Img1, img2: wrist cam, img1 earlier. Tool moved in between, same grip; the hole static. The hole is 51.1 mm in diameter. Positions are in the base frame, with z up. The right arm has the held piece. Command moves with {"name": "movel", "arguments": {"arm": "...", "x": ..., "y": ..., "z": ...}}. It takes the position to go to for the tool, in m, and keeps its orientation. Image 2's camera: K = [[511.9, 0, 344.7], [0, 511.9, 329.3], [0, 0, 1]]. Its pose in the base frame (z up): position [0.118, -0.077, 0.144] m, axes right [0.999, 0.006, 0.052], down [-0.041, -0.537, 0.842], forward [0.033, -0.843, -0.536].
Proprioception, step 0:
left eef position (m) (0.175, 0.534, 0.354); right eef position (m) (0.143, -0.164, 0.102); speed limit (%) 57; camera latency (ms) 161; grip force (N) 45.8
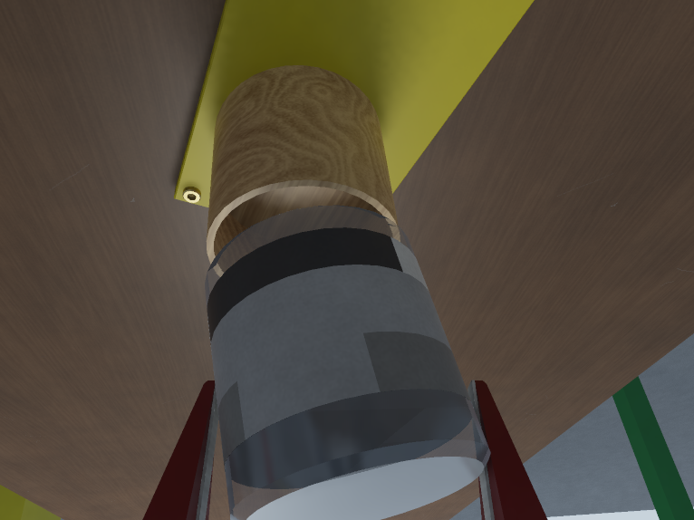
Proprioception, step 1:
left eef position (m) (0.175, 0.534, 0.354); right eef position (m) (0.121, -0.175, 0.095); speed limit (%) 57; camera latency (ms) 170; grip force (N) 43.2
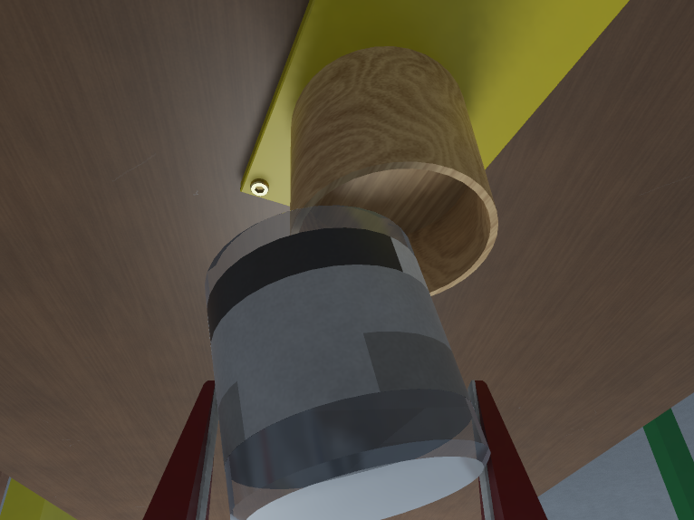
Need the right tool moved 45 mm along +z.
{"name": "movel", "arguments": {"arm": "right", "x": 0.121, "y": -0.175, "z": 0.140}}
